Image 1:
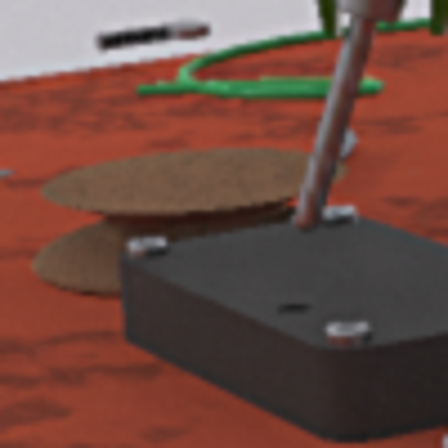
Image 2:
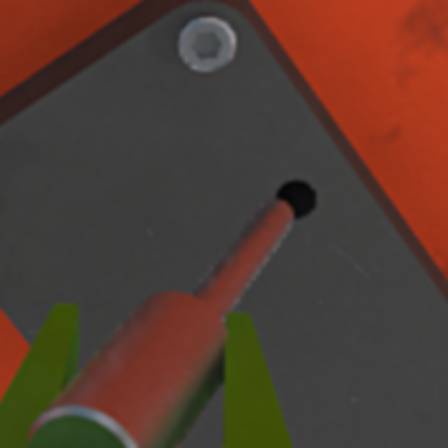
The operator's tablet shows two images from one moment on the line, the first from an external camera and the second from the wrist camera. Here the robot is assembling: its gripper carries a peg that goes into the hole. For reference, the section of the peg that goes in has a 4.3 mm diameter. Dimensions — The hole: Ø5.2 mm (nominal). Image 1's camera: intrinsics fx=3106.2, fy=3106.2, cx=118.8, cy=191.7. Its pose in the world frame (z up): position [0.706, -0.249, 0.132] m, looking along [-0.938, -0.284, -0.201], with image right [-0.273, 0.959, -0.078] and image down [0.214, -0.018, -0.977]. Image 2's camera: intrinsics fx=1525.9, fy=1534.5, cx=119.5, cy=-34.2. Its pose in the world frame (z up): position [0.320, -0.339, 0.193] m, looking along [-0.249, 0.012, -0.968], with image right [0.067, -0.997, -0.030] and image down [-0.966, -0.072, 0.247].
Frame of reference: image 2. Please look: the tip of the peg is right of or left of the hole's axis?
Left
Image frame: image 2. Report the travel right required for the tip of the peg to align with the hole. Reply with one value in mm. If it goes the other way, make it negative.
2.1
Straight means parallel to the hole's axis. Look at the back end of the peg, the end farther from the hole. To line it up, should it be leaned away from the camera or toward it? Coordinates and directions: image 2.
Away
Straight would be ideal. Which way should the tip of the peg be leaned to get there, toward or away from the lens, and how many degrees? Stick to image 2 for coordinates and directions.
Toward the lens, 6.0°
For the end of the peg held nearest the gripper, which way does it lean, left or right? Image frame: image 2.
left
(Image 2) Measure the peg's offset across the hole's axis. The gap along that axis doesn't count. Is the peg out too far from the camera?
No
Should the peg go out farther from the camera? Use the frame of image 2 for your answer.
Yes
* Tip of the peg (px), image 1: (304, 230)
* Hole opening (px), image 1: (295, 308)
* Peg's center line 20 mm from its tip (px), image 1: (338, 109)
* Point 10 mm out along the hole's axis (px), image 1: (290, 245)
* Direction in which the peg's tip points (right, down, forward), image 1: [-0.24, 0.92, 0.29]
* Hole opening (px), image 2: (295, 199)
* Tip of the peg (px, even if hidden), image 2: (280, 211)
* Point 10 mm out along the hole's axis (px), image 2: (302, 233)
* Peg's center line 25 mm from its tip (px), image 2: (214, 297)
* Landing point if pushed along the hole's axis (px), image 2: (272, 168)
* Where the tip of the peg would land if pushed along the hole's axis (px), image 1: (310, 314)
